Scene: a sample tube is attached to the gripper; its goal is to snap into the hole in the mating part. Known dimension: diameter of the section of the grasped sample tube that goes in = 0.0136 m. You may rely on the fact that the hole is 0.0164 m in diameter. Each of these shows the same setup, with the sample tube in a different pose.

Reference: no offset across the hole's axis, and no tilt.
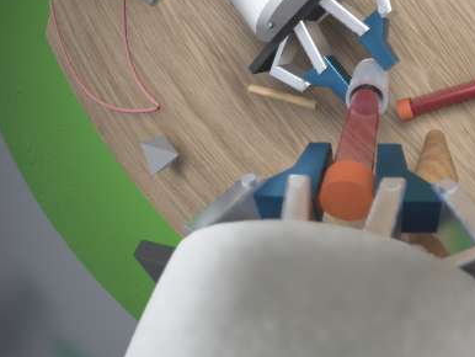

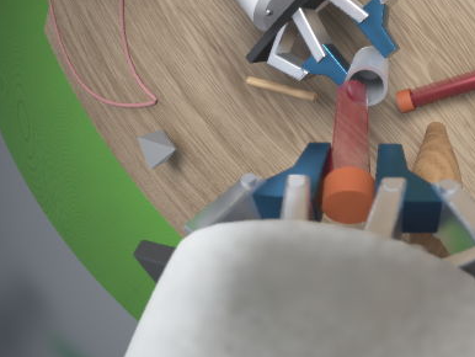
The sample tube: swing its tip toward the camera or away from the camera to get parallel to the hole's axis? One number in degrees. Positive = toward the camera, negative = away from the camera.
-5
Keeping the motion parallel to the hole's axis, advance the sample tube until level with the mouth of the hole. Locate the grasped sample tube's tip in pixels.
[352, 90]

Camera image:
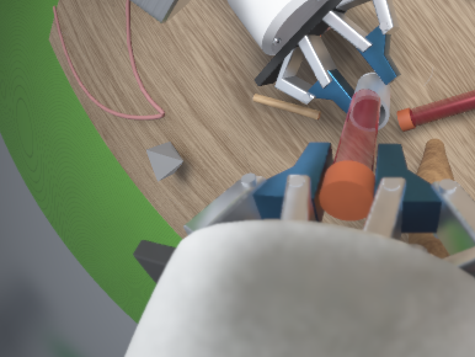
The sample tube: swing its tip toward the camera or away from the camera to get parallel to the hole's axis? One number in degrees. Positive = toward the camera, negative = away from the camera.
-1
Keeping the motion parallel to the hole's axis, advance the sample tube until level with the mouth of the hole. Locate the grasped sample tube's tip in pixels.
[367, 96]

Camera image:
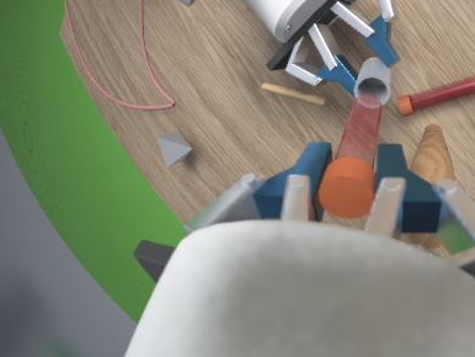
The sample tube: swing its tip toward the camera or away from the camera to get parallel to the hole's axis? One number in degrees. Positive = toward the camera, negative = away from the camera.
2
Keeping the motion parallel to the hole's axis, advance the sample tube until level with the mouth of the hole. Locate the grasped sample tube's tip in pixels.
[372, 85]

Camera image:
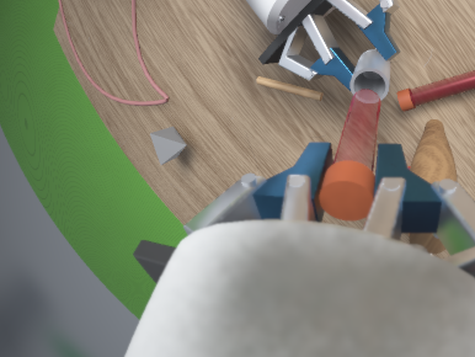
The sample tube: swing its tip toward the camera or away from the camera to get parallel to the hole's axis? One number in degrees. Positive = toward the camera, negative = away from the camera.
0
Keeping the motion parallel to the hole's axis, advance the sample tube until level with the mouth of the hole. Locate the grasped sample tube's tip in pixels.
[369, 87]

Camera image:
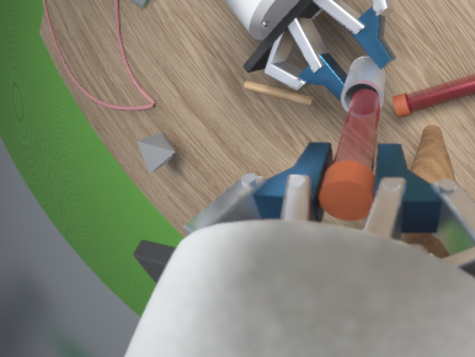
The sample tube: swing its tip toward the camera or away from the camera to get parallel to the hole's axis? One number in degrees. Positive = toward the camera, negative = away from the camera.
2
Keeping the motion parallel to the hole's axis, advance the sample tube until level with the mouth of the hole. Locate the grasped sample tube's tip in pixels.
[366, 101]

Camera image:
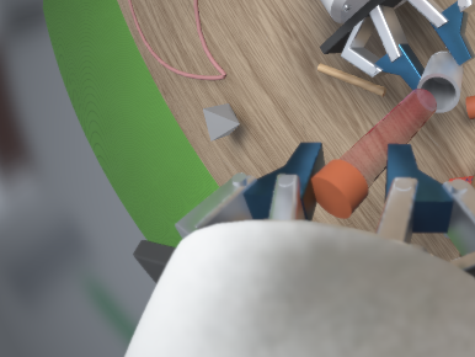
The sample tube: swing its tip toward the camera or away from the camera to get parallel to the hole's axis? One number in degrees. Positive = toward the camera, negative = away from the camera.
-6
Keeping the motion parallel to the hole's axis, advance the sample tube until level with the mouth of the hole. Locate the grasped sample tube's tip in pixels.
[426, 95]
